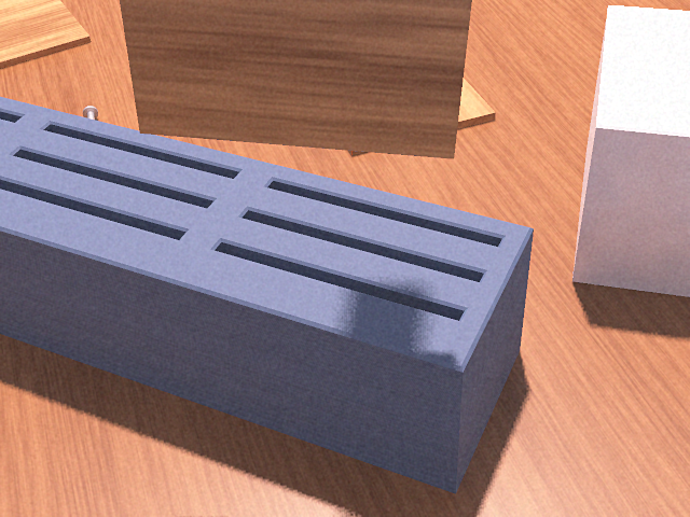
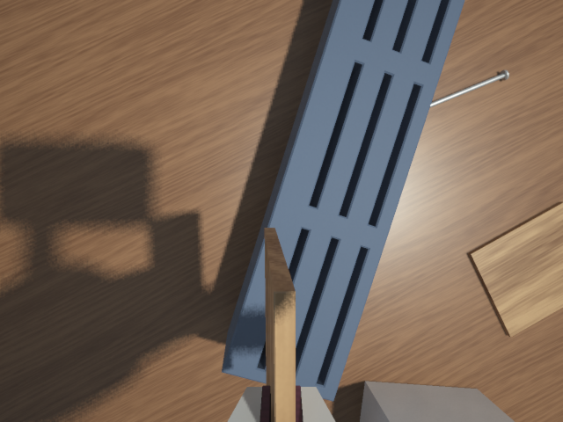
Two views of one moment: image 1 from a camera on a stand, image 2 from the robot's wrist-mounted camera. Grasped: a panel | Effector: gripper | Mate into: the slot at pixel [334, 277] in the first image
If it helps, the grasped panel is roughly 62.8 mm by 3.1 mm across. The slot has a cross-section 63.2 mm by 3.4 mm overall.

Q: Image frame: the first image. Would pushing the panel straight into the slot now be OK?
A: Not yet. Swing the panel's tail end 3° to the left, pivoting on its leading end. Turn it 18° clockwise, as seen from its tail end. Move the panel 6 mm to the right and 7 mm further from the camera. Then guide it straight in.
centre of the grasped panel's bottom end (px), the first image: (296,142)
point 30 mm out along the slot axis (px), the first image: (327,173)
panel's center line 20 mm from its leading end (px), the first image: (294,54)
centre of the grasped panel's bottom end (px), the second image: (270,329)
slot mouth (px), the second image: (283,299)
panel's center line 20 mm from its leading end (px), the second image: (273,365)
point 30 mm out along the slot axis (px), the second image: (291,326)
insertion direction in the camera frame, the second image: [-0.09, -0.06, 0.99]
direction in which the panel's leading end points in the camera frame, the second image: [-0.07, -0.12, 0.99]
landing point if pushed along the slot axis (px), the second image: (264,290)
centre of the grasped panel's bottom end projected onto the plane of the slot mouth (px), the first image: (310,299)
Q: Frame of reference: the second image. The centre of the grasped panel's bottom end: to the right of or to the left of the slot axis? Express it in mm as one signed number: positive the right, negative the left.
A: -7
